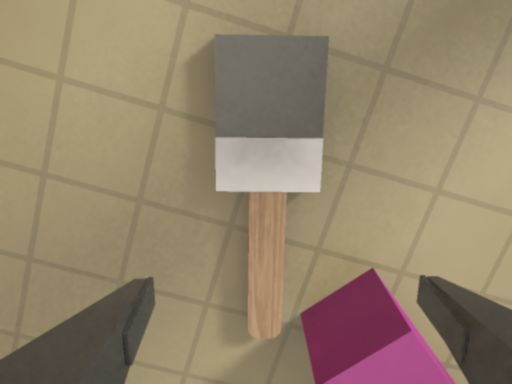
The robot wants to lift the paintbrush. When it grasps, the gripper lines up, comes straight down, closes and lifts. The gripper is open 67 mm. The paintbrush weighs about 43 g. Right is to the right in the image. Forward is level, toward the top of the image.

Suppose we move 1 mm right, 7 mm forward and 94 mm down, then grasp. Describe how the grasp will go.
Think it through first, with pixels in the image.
Open fingertips: (197, 173) and (343, 173)
Their height above the table: 19 mm
Way in: clear.
Between the pads: nothing. They close 6 mm short of it.
Answer: The fingers miss it, and close on air.
